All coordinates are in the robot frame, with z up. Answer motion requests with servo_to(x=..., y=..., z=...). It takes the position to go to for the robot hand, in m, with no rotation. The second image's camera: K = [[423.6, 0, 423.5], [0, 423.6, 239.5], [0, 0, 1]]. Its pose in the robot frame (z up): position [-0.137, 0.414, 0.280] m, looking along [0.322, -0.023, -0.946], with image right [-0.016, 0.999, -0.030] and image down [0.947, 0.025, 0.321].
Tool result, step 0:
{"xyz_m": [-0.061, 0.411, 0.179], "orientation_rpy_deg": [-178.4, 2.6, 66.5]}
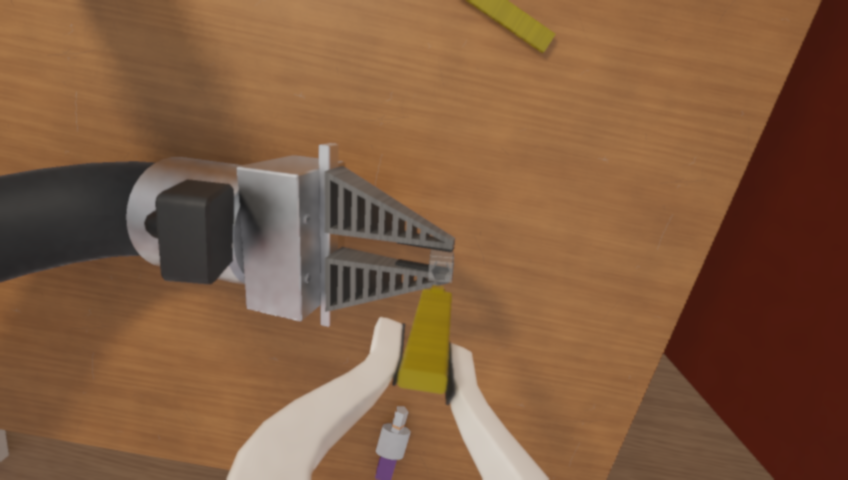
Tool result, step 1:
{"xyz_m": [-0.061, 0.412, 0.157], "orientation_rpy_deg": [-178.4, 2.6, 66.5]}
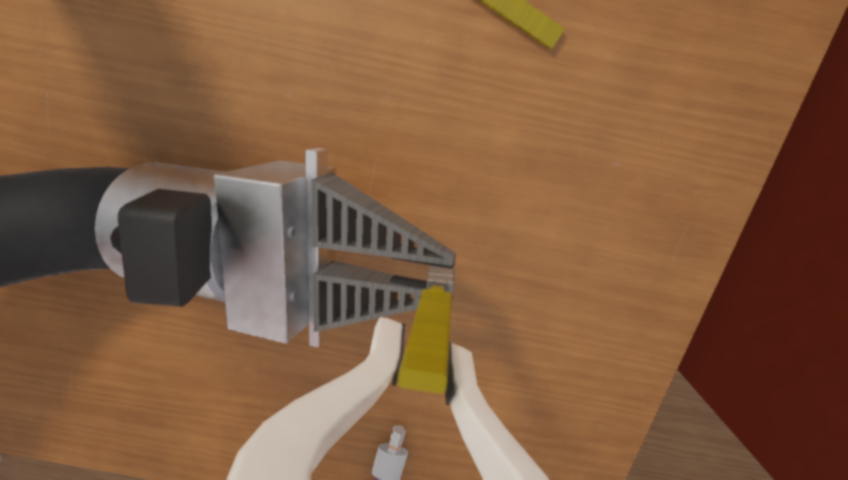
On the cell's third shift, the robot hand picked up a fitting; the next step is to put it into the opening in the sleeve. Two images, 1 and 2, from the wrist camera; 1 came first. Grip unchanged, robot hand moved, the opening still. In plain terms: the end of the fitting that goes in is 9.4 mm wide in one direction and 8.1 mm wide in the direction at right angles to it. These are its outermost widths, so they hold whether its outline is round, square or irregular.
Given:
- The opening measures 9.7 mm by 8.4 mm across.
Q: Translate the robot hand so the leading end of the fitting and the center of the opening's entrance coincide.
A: servo_to(x=-0.060, y=0.413, z=0.154)
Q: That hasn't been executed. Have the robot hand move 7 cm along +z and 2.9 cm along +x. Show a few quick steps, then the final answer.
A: Now at [-0.061, 0.412, 0.157]
Move by [0.029, 0.000, 0.070]
x: -0.061 + 0.029 = -0.032
y: 0.412 + 0.000 = 0.412
z: 0.157 + 0.070 = 0.227
=> servo_to(x=-0.032, y=0.412, z=0.227)
